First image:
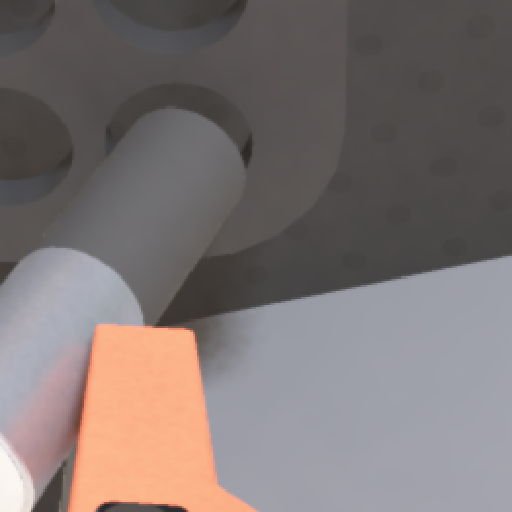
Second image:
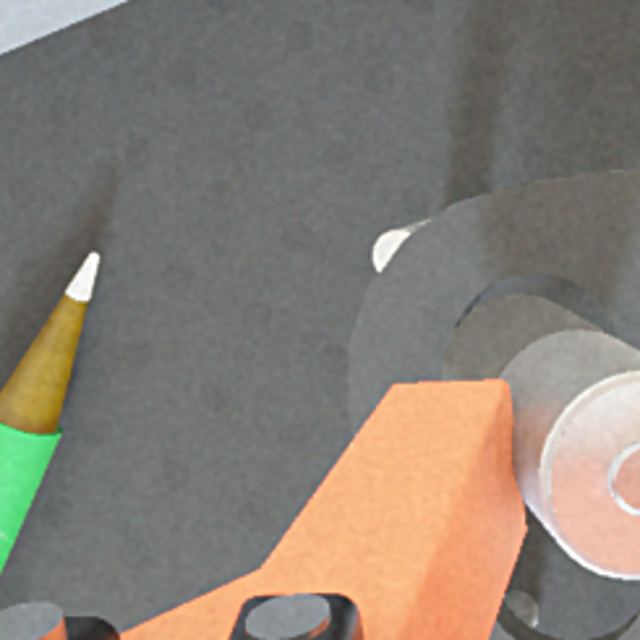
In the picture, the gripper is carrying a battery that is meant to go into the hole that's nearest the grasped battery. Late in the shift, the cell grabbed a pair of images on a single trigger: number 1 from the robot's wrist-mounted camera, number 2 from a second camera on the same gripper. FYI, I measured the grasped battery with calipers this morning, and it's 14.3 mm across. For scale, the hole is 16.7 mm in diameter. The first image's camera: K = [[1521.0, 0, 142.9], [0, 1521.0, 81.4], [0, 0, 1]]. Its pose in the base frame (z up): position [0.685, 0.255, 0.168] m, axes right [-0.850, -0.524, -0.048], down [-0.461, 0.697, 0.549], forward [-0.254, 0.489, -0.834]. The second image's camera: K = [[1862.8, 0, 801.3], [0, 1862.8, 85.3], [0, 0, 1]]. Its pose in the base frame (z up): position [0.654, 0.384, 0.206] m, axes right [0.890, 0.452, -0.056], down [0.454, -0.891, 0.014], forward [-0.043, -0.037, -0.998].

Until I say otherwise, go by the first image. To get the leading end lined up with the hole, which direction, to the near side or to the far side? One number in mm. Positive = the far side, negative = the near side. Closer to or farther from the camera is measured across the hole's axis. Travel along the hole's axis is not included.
0

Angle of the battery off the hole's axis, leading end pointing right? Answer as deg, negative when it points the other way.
22

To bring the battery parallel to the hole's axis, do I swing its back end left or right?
Right
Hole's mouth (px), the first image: (178, 144)
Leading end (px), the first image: (186, 161)
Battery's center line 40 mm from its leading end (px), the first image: (13, 394)
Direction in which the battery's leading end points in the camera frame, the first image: [0.41, -0.49, 0.77]
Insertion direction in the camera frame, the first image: [0.05, -0.55, 0.83]
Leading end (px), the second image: (517, 369)
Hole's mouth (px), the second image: (534, 360)
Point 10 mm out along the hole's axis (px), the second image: (513, 377)
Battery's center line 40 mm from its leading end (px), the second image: (611, 448)
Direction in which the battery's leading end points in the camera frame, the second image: [-0.32, 0.00, 0.95]
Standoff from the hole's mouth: 4 mm
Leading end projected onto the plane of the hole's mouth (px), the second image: (525, 363)
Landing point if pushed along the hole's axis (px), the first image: (187, 143)

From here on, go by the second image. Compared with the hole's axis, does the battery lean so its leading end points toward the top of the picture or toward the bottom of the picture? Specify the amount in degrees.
Down, 1°
